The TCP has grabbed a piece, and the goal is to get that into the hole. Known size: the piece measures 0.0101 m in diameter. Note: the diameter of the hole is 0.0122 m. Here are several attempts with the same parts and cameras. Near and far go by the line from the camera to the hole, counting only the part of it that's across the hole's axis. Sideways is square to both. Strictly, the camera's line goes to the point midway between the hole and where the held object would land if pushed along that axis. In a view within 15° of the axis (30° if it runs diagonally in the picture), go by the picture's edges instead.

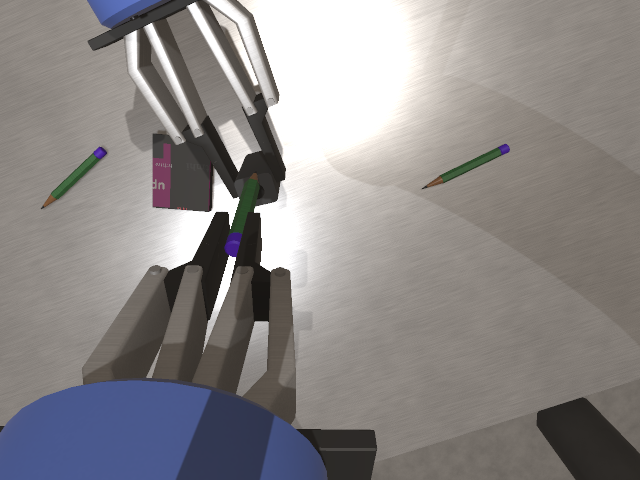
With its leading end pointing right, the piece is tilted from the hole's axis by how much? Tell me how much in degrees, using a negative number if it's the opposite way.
-1
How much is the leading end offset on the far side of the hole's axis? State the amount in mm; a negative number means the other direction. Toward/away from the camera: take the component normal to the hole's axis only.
-15

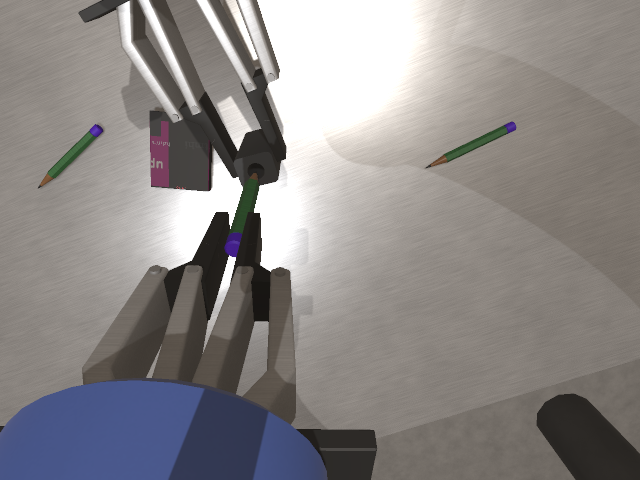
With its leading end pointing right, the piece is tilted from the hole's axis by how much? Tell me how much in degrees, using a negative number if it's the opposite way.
0
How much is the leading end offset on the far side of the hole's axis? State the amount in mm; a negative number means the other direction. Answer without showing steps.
0

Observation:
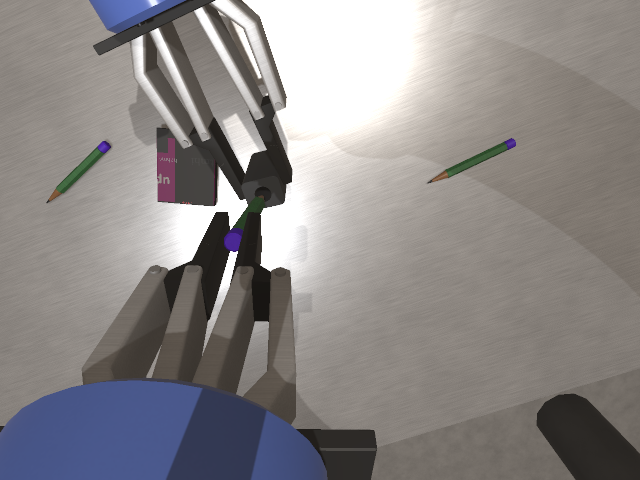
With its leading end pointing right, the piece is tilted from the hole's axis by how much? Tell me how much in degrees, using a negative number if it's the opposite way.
6
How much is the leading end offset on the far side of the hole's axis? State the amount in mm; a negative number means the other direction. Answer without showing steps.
0

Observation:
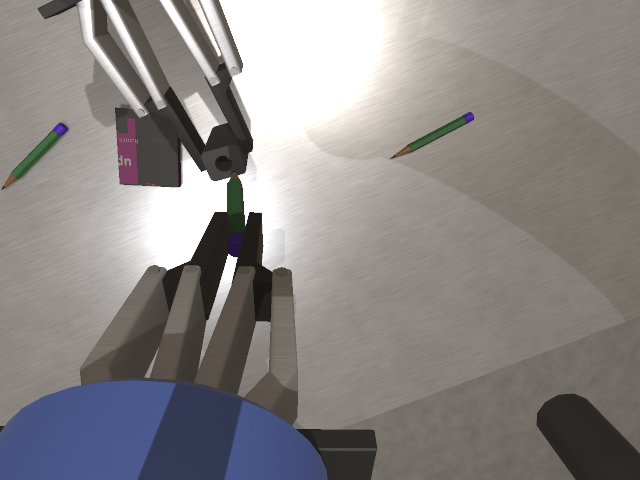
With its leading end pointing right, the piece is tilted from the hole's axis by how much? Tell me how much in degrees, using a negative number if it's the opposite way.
-5

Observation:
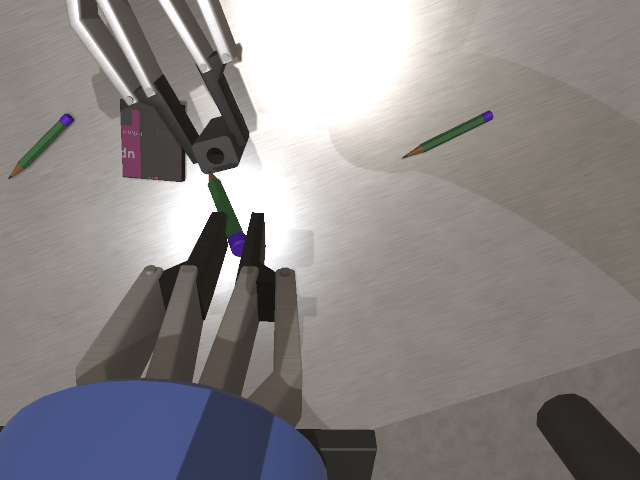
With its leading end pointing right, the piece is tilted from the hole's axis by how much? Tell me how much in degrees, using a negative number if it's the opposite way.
-18
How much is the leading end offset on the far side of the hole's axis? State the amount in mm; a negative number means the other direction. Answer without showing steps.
10

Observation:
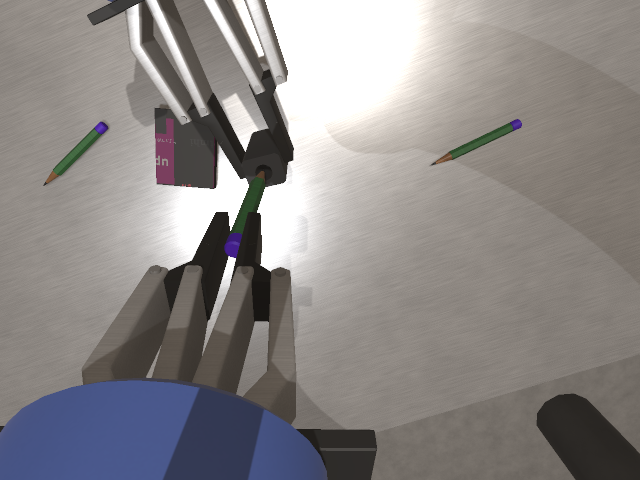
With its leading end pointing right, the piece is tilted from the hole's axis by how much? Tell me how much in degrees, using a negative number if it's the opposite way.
3
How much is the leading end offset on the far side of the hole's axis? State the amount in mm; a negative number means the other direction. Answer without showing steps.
-3

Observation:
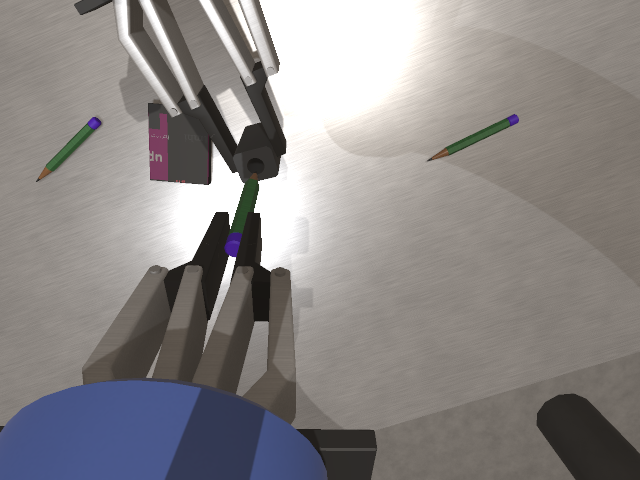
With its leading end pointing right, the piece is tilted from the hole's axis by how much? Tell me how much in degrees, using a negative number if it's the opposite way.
0
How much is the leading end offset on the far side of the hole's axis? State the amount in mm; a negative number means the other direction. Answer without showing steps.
4

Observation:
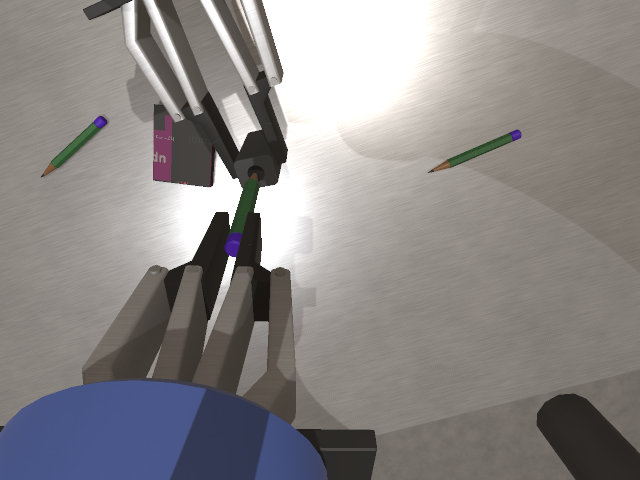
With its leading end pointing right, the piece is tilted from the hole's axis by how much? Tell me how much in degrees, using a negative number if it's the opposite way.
-1
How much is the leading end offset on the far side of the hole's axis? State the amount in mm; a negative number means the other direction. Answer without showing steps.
-1
